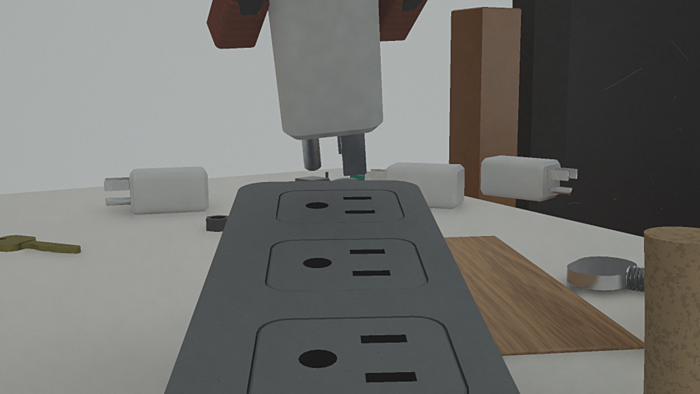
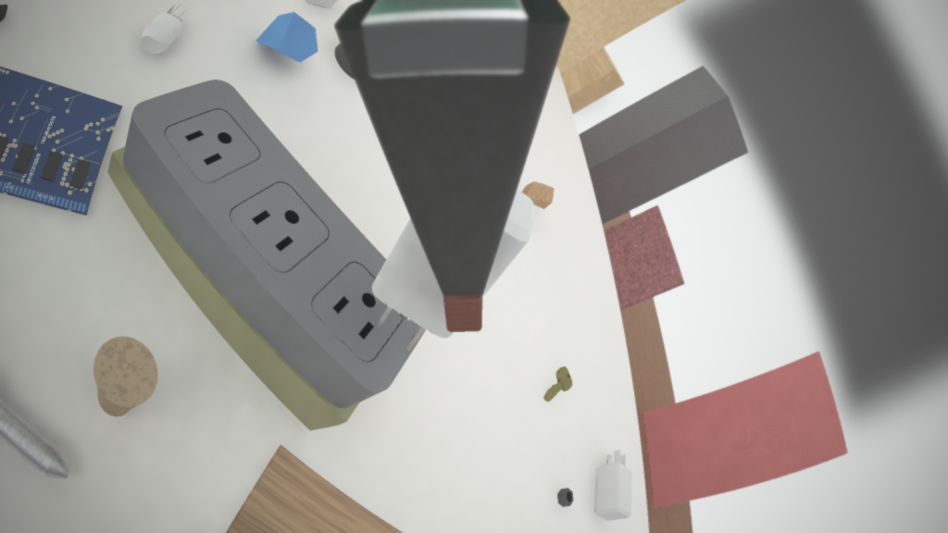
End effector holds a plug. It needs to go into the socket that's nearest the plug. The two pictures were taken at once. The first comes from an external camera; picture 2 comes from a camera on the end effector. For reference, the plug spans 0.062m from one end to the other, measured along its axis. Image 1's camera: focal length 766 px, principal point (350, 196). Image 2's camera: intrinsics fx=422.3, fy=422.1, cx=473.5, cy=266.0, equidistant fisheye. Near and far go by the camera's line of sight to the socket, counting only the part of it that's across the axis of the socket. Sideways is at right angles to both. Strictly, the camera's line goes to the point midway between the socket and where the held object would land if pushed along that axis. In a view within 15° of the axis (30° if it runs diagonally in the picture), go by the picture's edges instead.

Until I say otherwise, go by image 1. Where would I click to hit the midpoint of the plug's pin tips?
(333, 165)
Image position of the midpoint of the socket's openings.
(339, 205)
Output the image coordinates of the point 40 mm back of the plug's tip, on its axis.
(322, 26)
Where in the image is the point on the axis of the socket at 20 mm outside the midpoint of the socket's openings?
(338, 130)
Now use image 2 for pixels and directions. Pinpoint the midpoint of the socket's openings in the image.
(360, 309)
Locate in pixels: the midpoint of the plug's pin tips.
(399, 326)
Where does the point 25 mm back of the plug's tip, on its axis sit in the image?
(431, 279)
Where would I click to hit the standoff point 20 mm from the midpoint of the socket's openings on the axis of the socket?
(391, 284)
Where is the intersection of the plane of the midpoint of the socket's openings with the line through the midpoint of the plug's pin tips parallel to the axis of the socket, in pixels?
(388, 333)
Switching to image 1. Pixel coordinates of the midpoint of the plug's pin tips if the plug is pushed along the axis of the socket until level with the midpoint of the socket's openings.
(334, 191)
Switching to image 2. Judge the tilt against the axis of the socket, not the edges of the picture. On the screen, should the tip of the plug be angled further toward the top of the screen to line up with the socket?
Yes
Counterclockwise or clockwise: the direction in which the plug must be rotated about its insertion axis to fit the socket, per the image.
clockwise
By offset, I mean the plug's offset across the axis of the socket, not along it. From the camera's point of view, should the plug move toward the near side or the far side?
Toward the near side.
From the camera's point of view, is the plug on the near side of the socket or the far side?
The far side.
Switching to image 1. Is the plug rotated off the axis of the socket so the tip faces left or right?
right
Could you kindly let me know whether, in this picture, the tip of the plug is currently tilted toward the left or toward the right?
The tip is tilted toward the right.
